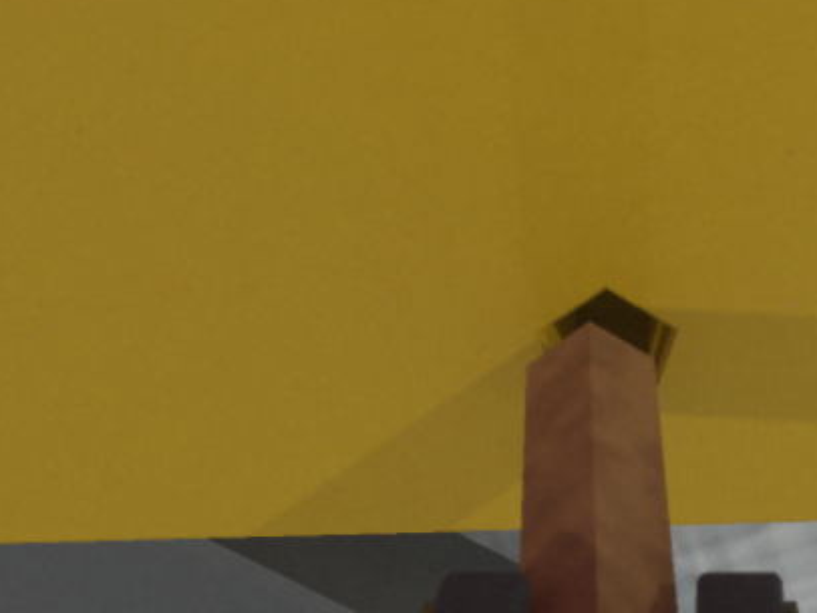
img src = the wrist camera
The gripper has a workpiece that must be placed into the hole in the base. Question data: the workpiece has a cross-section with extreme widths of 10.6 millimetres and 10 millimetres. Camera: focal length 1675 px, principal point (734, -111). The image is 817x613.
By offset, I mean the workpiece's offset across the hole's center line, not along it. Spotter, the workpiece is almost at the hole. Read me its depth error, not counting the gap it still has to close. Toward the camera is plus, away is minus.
-1.0 mm
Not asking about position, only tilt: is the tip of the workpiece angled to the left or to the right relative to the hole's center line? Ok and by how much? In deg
3° left
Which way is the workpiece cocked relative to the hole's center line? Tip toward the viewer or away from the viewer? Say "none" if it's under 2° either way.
none
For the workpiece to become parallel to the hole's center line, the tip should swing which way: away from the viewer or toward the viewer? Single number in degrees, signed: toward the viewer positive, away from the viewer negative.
1
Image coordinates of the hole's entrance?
(607, 350)
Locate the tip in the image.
(591, 380)
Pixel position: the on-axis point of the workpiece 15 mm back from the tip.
(594, 493)
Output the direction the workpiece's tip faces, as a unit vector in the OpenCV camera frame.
[-0.10, -0.28, 0.95]
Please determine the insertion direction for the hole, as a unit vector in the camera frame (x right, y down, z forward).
[-0.04, -0.30, 0.95]
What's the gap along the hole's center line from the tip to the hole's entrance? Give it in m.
0.0029 m
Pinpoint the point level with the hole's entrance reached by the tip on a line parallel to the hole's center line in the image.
(592, 360)
